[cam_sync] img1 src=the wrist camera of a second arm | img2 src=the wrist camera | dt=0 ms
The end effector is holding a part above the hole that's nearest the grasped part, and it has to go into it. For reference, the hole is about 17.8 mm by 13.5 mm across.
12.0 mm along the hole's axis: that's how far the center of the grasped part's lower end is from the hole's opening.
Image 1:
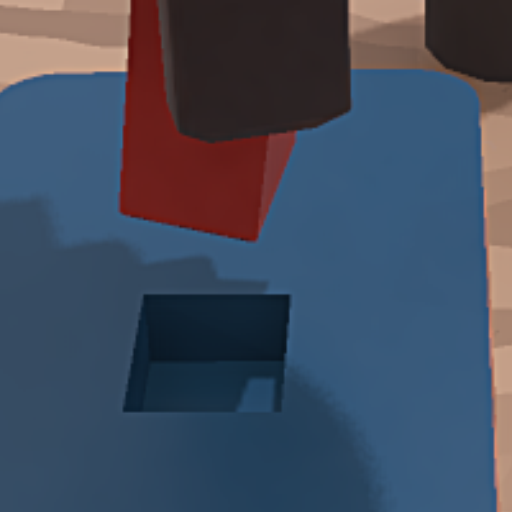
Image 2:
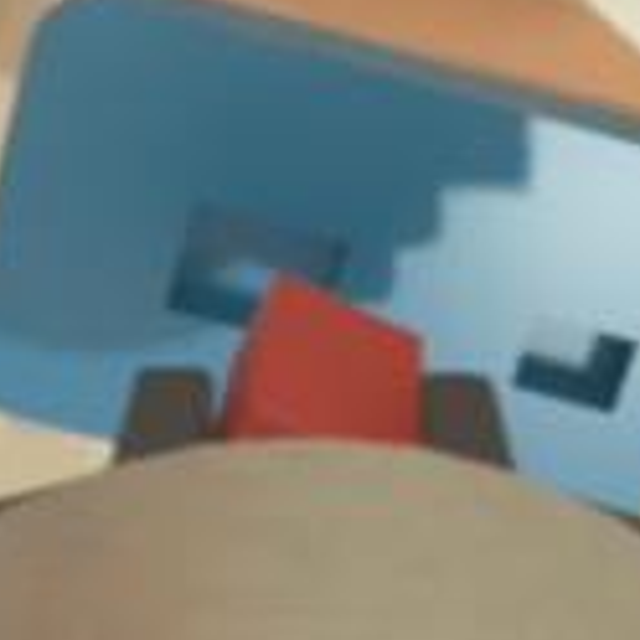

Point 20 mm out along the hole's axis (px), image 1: (192, 148)
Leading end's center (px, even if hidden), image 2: (326, 344)
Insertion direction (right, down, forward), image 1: [0.03, 0.75, 0.66]
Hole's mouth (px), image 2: (255, 276)

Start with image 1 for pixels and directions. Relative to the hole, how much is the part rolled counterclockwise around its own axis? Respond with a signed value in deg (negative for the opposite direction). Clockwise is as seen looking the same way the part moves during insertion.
-9
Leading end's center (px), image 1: (209, 182)

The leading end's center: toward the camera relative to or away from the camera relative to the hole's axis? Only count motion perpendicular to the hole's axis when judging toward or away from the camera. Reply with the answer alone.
Away

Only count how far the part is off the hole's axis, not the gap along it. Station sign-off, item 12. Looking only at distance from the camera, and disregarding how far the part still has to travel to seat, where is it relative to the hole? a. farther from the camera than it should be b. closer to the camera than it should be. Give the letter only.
a

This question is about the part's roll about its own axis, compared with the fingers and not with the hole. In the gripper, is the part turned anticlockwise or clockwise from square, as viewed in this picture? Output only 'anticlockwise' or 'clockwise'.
clockwise

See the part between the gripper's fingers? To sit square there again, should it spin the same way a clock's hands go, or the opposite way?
It should spin the opposite way to a clock's hands, by 24°.
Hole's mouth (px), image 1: (209, 351)
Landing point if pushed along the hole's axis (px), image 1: (217, 298)

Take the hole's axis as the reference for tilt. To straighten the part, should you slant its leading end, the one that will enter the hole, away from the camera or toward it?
toward

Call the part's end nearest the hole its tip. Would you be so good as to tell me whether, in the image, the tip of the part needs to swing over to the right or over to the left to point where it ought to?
It needs to swing 8° over to the right.

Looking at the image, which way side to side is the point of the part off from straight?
Left
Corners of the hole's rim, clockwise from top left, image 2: (195, 200), (349, 243), (315, 350), (163, 309)
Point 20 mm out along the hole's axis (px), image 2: (245, 358)
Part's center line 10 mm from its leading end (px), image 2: (318, 403)
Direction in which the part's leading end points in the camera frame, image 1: [-0.12, 0.72, 0.69]
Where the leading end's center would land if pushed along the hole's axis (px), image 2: (326, 296)
